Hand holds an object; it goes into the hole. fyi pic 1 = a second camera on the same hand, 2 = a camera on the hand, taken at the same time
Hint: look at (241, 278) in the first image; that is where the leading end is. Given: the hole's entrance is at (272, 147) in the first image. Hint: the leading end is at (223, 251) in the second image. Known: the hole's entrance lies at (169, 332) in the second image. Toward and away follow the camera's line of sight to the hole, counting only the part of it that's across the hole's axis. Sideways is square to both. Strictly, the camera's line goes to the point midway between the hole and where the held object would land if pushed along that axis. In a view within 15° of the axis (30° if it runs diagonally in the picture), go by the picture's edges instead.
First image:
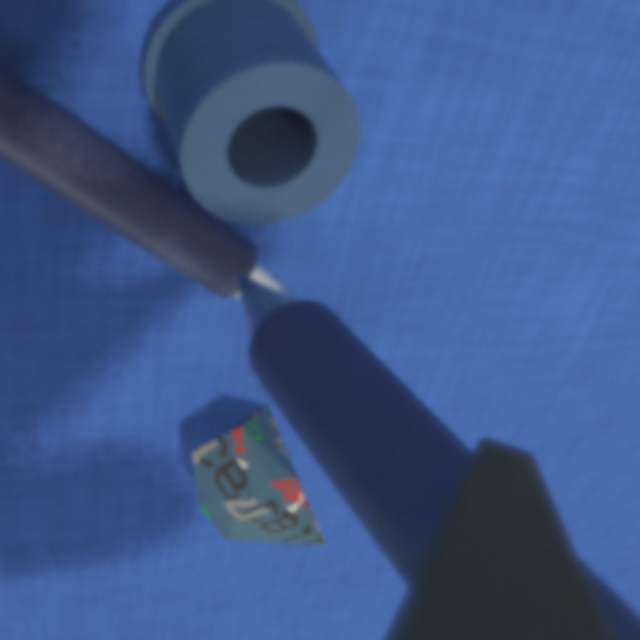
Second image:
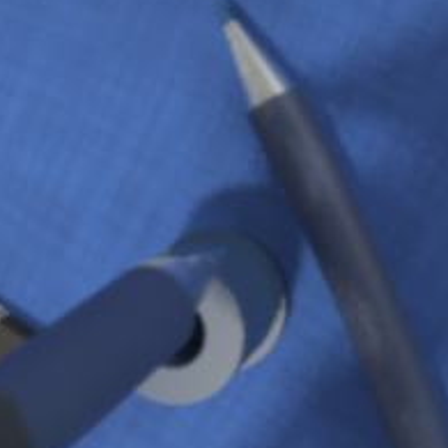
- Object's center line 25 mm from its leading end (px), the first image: (298, 348)
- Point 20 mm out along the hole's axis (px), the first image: (309, 222)
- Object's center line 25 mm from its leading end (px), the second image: (150, 311)
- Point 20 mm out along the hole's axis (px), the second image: (128, 359)
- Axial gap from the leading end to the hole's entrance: 6.2 mm
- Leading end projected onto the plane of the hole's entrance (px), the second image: (232, 246)
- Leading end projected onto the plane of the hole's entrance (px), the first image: (232, 255)
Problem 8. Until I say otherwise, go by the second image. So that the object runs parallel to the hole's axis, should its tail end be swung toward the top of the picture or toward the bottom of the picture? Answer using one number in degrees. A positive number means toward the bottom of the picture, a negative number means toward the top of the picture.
-6
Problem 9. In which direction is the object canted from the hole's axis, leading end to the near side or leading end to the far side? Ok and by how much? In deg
15° to the near side
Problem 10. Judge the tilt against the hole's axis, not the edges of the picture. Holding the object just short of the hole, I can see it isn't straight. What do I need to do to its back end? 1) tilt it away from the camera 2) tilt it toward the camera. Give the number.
2
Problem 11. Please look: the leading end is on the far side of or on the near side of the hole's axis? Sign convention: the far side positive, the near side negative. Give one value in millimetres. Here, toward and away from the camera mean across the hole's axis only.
-18.3
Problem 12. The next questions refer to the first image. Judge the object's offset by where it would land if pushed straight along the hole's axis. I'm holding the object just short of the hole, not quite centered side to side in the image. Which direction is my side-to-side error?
Leftward.
